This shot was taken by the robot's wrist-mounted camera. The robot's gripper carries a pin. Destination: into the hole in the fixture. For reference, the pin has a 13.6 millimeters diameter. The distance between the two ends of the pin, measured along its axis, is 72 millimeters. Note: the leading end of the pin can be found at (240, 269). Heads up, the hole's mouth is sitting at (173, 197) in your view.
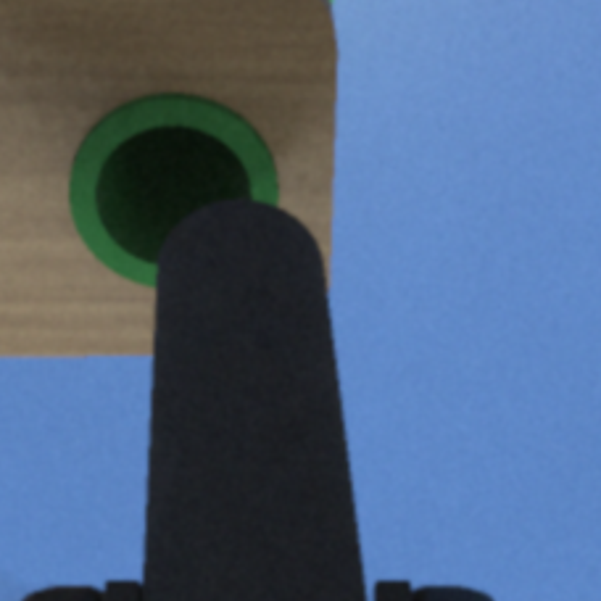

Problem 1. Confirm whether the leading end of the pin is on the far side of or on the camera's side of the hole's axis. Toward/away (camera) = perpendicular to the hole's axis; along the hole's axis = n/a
camera's side
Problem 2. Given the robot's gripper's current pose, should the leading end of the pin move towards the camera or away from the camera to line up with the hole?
away
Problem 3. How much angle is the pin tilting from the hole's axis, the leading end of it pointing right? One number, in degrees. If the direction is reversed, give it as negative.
-1
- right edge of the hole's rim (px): (252, 199)
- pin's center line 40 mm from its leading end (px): (253, 577)
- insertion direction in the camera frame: [0.00, -0.52, 0.85]
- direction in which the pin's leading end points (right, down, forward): [-0.01, -0.52, 0.85]
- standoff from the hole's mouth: 20 mm
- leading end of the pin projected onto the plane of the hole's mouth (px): (238, 163)
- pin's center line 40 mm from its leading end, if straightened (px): (244, 578)
